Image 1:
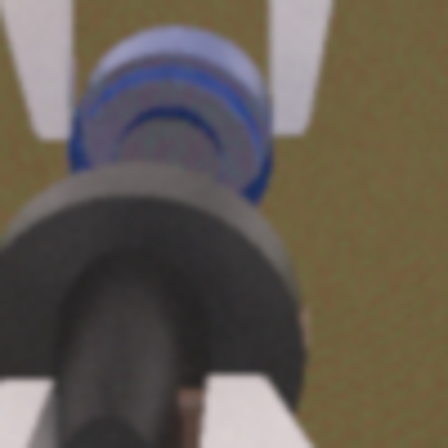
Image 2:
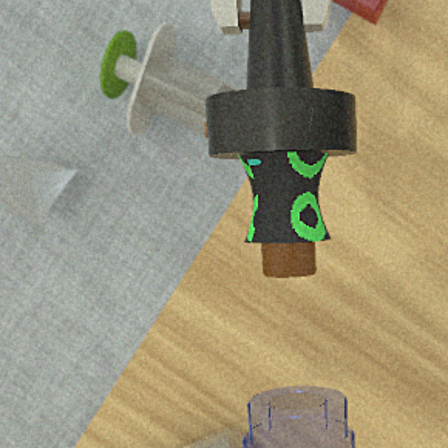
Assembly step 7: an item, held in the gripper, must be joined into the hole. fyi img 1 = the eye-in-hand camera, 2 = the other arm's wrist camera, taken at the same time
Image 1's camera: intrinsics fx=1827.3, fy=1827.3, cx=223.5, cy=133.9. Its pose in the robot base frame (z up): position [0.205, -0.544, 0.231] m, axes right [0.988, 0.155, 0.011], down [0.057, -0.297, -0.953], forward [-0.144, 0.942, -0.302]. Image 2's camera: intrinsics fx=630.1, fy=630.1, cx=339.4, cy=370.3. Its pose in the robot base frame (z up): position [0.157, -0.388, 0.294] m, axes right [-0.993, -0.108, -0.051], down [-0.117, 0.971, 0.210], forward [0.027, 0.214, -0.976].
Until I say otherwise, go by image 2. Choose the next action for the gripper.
It's lined up and straight, so guide it straight in.
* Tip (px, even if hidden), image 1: (155, 240)
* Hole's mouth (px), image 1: (166, 171)
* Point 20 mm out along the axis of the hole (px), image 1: (156, 223)
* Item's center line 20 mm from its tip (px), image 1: (142, 308)
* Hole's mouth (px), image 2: (297, 399)
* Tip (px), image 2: (289, 274)
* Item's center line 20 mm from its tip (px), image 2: (284, 170)
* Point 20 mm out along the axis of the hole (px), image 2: (292, 306)
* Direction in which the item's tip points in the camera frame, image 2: [0.03, 0.96, 0.27]
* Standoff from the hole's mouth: 26.6 mm
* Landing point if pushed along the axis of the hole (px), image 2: (295, 399)
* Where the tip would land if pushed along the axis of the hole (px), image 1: (169, 169)
